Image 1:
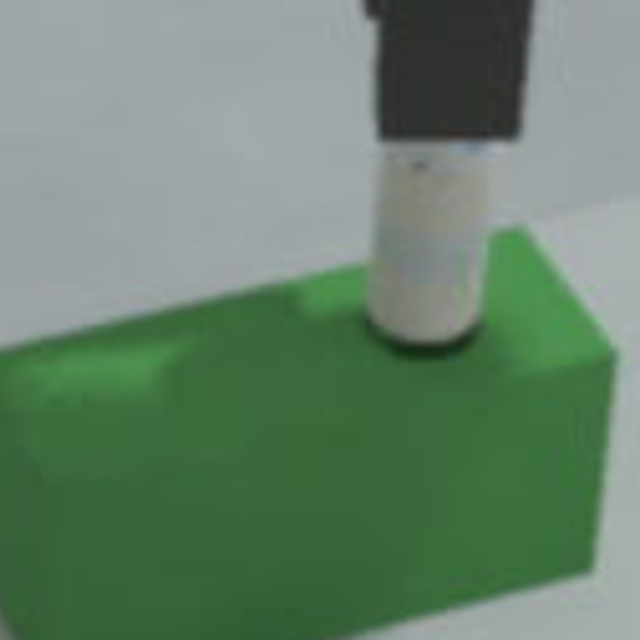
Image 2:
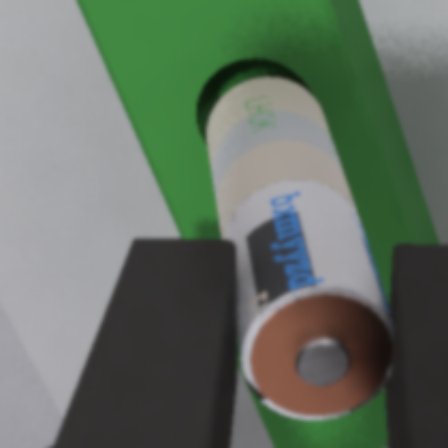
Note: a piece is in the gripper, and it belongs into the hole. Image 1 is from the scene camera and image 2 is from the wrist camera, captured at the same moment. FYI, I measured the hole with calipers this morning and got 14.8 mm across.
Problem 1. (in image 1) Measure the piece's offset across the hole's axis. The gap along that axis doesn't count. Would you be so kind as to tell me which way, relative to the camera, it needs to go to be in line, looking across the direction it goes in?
Away from the camera
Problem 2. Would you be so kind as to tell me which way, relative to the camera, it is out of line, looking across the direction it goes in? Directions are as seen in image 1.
Toward the camera
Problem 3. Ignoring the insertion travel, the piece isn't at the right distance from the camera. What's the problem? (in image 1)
It's too close to the camera.
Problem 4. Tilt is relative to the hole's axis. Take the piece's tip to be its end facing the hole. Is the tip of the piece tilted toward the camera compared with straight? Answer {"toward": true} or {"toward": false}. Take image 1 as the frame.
{"toward": false}
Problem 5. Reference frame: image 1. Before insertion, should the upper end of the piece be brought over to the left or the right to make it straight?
left
